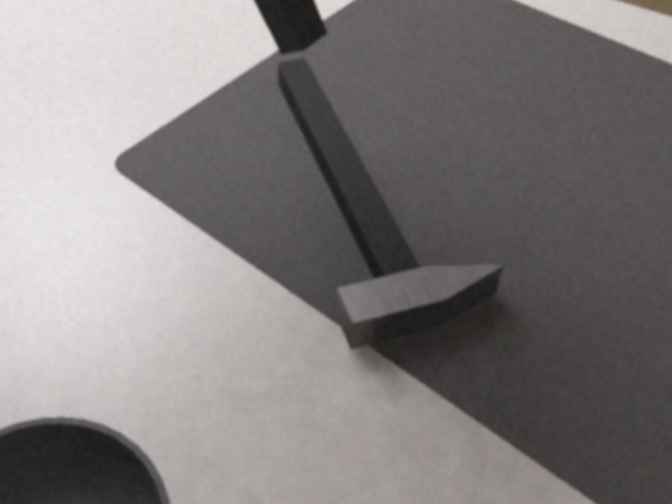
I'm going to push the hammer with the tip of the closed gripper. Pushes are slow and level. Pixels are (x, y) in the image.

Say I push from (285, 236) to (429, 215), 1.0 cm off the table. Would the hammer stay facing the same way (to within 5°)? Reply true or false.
false
